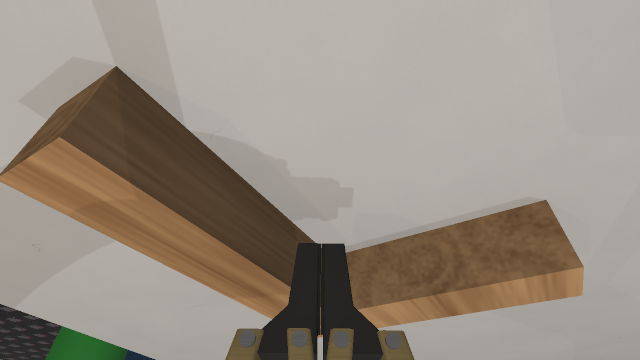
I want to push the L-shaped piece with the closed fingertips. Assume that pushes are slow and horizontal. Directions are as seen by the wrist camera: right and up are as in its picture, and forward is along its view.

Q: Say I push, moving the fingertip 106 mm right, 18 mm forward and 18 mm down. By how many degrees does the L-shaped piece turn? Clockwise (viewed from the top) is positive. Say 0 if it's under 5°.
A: 18
